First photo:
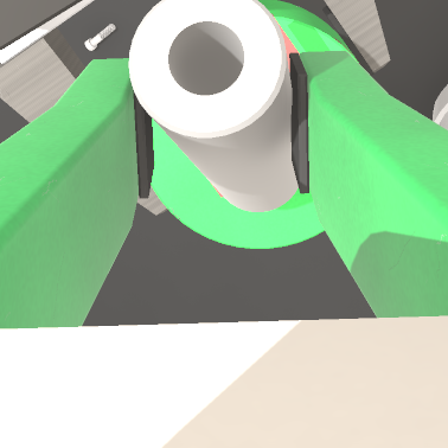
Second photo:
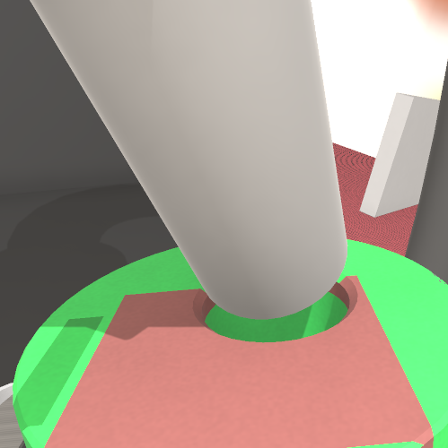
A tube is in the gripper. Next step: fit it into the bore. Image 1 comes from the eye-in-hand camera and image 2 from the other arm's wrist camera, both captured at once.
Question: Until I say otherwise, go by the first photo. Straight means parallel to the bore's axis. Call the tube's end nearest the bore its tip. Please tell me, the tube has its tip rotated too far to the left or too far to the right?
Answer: Too far to the right.

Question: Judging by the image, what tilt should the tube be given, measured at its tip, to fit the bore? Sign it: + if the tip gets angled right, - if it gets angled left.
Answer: -3°

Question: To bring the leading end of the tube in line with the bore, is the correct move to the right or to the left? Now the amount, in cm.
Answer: 0.00 cm

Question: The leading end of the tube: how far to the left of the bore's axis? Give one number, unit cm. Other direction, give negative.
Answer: 0.00

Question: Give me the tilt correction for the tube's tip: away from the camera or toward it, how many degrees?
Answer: Toward the camera, 29°

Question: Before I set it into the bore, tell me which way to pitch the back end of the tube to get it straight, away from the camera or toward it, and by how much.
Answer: Away from the camera by 29°
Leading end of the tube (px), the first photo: [257, 166]
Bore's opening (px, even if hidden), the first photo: [256, 156]
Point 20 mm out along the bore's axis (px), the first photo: [260, 182]
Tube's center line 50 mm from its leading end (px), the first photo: [241, 131]
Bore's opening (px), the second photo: [274, 294]
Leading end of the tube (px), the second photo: [271, 252]
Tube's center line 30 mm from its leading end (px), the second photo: [214, 92]
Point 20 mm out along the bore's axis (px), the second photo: [266, 178]
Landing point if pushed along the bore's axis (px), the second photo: [274, 294]
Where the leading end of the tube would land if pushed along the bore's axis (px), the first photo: [256, 156]
